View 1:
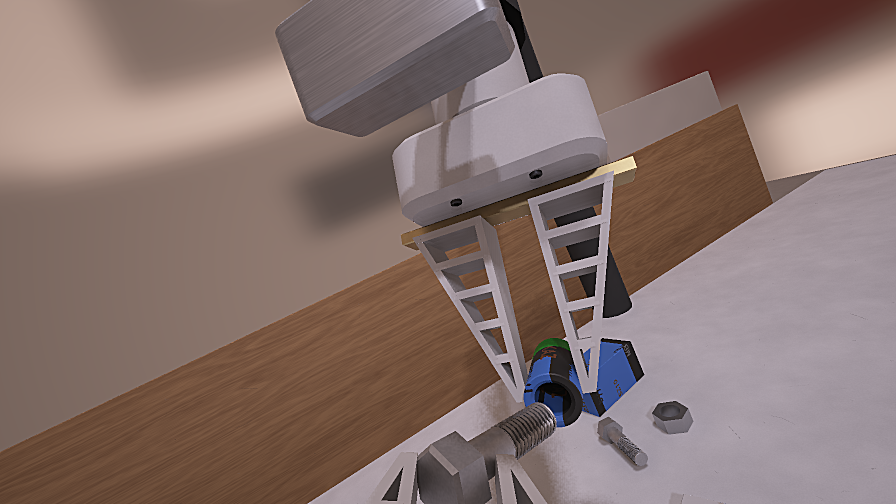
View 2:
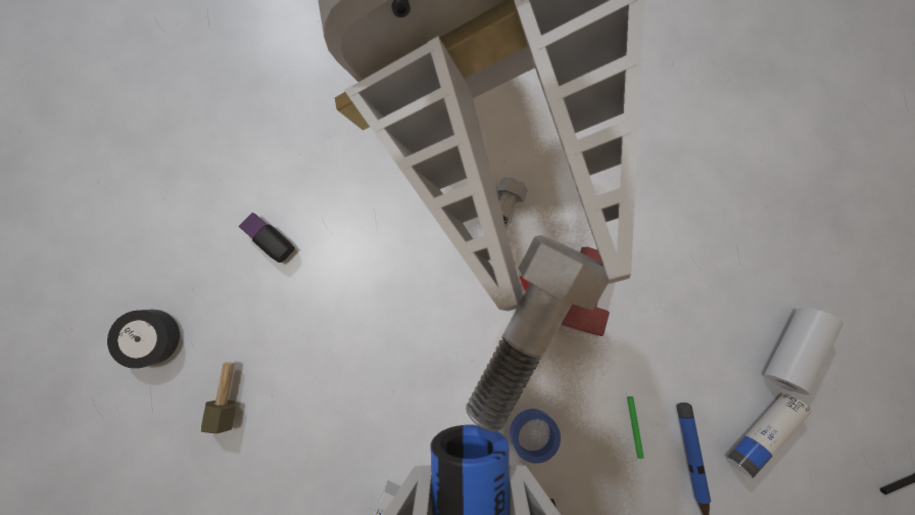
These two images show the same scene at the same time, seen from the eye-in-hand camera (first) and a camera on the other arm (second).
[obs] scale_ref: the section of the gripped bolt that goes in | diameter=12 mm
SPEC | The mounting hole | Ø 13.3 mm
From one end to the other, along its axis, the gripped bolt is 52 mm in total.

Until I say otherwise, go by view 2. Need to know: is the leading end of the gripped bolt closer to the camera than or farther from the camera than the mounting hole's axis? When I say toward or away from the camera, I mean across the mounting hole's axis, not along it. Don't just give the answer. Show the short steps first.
View 2: tip at (483, 416), mounting hole at (469, 442)
View 1: tip at (542, 418), mounting hole at (552, 401)
Let g be the gap along the axis, d the offset away from view 2's camera, and s the offset to the right in view 2
s ≈ 4.1 mm
In view 2 it looks 6.4 mm out along the axis: 0.88 g + 0.47 d - 0.01 s = 6.4
In view 1 it looks 6.5 mm out along the axis: 0.46 g + 0.84 d + 0.3 s = 6.5
Solving: g = 5.6 mm, d = 3.2 mm
=> farther
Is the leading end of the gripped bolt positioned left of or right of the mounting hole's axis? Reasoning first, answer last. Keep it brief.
Tip at (483, 416), mounting hole at (469, 442)
Gap along the axis ≈ 5.7 mm
Pushed straight in, it lands at (484, 436)
Its miss has a component of 14.9 px right
Scale that way ≈ 3.63 px/mm
Offset = 14.9 / 3.63 = 4.1 mm
=> right
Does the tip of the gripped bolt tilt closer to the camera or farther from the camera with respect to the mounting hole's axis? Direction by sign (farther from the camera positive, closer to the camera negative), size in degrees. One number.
10
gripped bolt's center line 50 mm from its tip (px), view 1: (440, 484)
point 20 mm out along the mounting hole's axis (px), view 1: (549, 431)
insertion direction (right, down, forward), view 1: [0.33, -0.11, 0.94]
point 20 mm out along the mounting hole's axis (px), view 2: (467, 369)
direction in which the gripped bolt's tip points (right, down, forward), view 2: [-0.41, 0.88, 0.22]
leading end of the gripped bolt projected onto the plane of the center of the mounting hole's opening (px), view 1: (543, 410)
